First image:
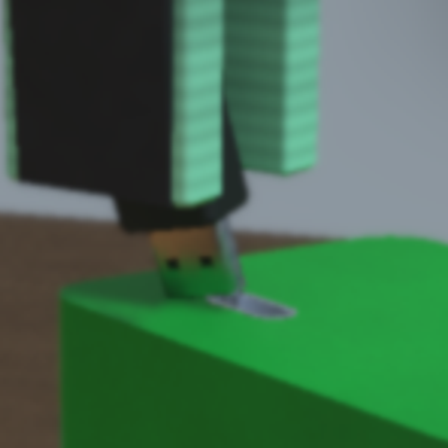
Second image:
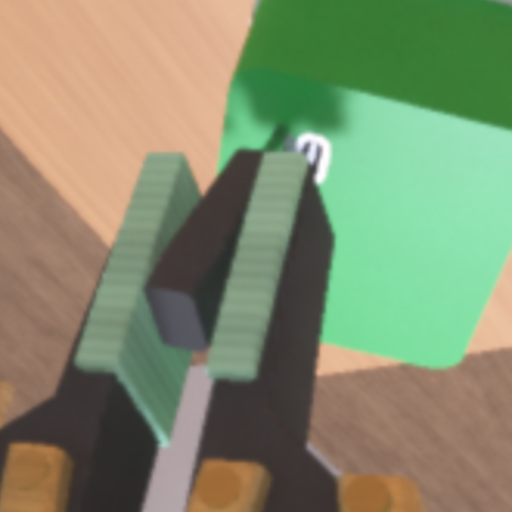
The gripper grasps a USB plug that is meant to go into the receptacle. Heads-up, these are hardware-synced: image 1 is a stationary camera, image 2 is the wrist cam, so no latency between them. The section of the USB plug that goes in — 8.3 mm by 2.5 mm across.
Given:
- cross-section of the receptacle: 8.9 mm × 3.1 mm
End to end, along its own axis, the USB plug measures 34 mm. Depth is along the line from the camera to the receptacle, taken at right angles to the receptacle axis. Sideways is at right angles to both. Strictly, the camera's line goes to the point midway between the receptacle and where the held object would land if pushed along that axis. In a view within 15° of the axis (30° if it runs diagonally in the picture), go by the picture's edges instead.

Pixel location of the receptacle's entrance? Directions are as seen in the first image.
(251, 305)
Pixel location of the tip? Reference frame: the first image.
(206, 293)
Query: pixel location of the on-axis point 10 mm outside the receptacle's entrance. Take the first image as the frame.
(252, 193)
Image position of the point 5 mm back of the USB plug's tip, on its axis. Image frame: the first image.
(192, 239)
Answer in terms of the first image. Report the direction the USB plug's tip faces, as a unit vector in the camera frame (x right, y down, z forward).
[0.22, 0.89, 0.39]
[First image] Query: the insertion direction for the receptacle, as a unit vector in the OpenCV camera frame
[-0.03, 0.93, 0.36]
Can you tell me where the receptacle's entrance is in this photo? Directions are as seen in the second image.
(310, 160)
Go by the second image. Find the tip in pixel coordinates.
(288, 148)
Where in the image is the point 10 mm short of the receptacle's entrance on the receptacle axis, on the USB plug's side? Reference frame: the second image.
(295, 217)
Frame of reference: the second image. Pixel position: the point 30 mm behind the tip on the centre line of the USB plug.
(189, 297)
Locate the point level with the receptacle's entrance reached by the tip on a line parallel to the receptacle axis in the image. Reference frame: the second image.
(290, 143)
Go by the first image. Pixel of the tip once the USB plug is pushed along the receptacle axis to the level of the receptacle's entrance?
(206, 304)
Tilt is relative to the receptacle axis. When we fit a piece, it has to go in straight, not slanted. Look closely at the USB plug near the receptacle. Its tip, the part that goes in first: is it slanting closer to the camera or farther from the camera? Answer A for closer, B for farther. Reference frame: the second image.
B
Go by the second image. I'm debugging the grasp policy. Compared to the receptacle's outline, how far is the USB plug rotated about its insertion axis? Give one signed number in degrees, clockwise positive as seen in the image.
-20.9°
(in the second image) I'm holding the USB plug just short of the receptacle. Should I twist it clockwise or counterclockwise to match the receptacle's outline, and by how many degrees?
Clockwise, 20.9 degrees.
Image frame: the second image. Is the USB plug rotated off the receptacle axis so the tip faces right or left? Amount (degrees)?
Right, 13.0 degrees
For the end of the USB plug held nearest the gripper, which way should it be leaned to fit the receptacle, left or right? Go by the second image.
right
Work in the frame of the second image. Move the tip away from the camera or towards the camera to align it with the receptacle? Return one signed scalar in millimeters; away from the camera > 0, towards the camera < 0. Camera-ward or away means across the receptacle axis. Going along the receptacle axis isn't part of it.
2.4
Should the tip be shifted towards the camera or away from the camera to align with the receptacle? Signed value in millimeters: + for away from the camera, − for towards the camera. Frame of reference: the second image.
2.4
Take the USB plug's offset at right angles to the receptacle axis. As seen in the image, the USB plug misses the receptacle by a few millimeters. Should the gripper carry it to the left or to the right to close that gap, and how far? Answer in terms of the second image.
To the right, 3.2 mm
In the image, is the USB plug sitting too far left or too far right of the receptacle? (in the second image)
Left
